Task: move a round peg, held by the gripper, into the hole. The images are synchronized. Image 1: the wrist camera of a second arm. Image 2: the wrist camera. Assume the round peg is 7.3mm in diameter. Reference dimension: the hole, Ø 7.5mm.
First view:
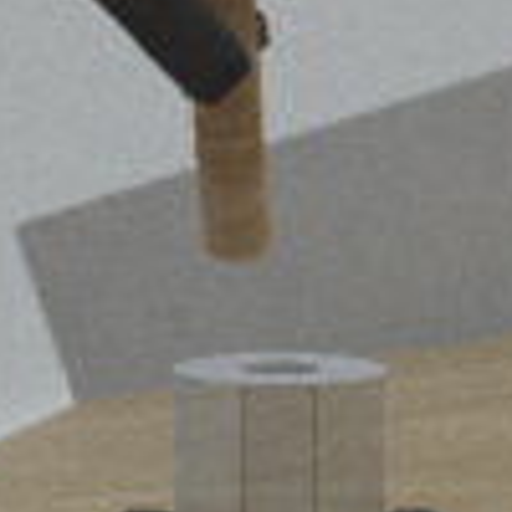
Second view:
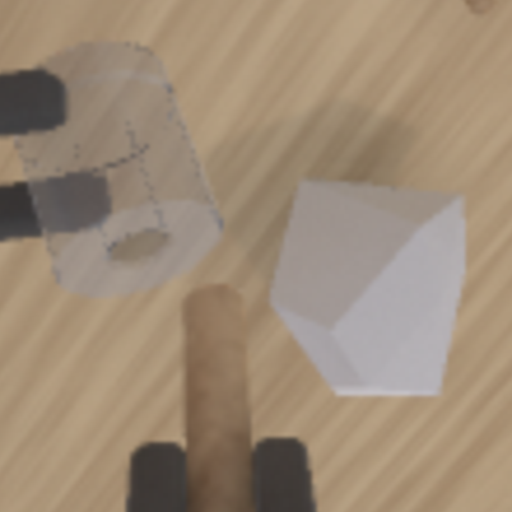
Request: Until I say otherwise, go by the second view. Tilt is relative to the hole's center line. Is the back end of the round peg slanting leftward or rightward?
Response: It slants leftward.
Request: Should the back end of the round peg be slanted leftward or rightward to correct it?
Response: It should be slanted rightward.
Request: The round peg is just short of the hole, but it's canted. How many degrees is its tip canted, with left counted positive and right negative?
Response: -16°
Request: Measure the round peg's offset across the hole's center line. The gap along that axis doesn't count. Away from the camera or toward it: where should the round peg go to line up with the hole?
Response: Away from it
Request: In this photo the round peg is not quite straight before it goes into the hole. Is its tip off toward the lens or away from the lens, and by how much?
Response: Away from the lens, 3°
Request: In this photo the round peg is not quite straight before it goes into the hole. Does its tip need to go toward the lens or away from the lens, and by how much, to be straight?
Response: Toward the lens, 3°
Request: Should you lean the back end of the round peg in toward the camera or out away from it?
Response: away
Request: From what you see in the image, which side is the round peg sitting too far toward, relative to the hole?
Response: The right
